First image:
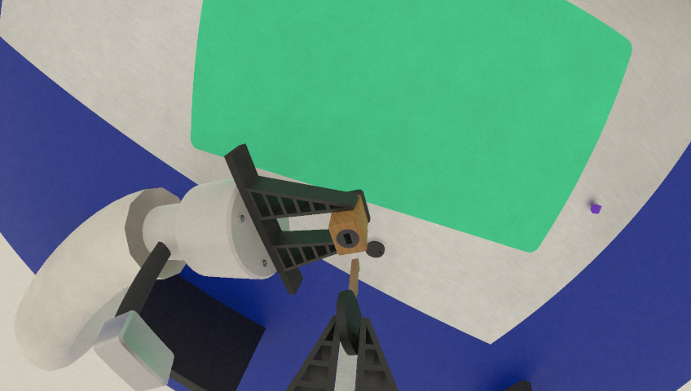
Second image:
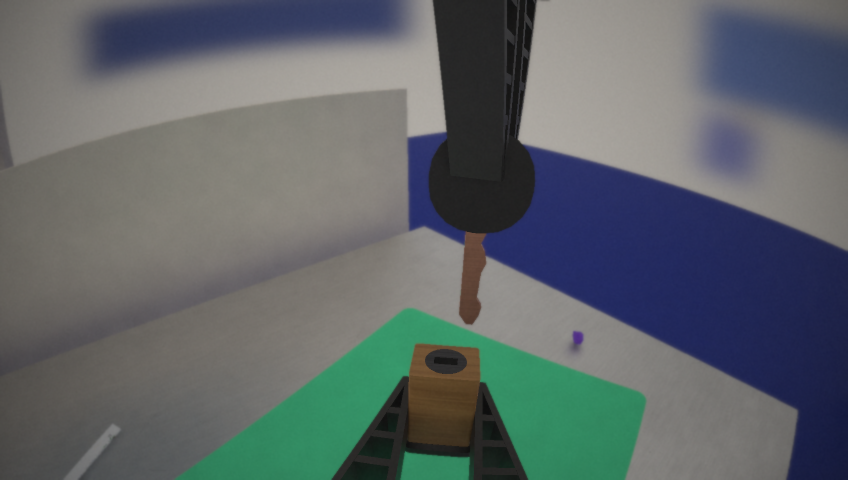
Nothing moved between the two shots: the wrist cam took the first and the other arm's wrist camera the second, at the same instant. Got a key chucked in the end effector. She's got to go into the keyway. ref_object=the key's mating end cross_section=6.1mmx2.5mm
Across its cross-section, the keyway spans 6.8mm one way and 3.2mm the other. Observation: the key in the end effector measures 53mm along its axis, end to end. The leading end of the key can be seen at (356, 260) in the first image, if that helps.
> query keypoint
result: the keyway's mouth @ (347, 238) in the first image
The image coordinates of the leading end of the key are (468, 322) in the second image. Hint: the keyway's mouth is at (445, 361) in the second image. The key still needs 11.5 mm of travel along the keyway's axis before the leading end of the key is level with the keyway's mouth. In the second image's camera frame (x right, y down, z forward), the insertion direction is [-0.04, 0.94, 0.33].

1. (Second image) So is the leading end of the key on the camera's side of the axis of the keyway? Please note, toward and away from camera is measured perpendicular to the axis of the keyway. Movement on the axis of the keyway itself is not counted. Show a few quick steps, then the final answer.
The second image: leading end at (468, 322), keyway at (445, 361)
The first image: leading end at (356, 260), keyway at (347, 238)
Let g be the gap along the axis, d the offset away from the second image's camera, and s the offset to the right in the second image
s ≈ 5.4 mm
In the second image it looks 11.3 mm out along the axis: 0.8 g + 0.6 d - 0.02 s = 11.3
In the first image it looks 5.3 mm across the axis (right is positive): 0.95 d + 0.33 s = 5.3
Solving: g = 11.5 mm, d = 3.7 mm
So: no

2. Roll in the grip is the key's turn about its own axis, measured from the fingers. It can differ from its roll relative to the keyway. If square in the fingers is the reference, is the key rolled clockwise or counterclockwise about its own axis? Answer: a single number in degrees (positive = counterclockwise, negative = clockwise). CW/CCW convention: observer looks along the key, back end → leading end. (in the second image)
19

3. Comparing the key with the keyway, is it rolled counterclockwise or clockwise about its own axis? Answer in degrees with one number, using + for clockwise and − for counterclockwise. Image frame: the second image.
-1

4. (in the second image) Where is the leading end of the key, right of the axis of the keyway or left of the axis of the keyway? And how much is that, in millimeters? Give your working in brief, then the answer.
Leading end at (468, 322), keyway at (445, 361)
Gap along the axis ≈ 11.5 mm
Pushed straight in, it lands at (465, 355)
Its miss has a component of 18.6 px right
Scale that way ≈ 3.45 px/mm
Offset = 18.6 / 3.45 = 5.4 mm
So: 5.4 mm right
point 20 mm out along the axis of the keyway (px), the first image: (344, 264)
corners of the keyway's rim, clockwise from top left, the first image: (343, 234), (349, 233), (352, 243), (346, 244)
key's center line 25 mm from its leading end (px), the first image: (353, 296)
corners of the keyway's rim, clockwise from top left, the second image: (434, 356), (457, 358), (457, 365), (433, 363)
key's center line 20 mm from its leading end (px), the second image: (475, 255)
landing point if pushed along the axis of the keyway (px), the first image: (357, 246)

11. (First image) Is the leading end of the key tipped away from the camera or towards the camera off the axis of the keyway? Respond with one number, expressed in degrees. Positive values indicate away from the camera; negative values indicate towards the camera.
0
